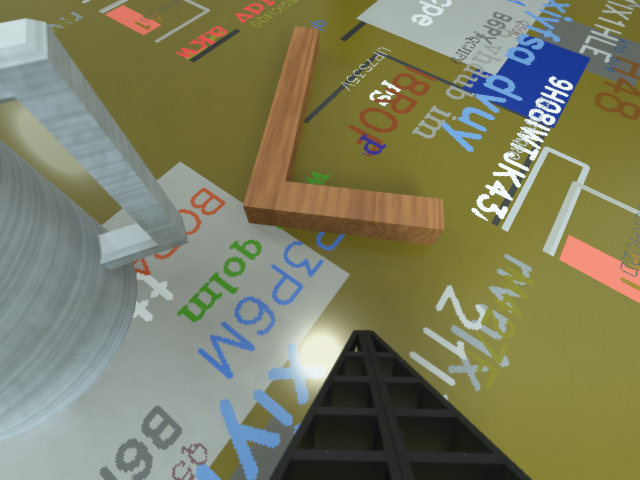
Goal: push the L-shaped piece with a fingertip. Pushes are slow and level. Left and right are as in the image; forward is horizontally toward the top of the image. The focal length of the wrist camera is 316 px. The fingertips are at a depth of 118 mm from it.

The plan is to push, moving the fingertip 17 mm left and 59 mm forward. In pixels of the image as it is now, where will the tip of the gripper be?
(318, 203)

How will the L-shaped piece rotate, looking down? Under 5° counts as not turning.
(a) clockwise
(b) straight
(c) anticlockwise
b
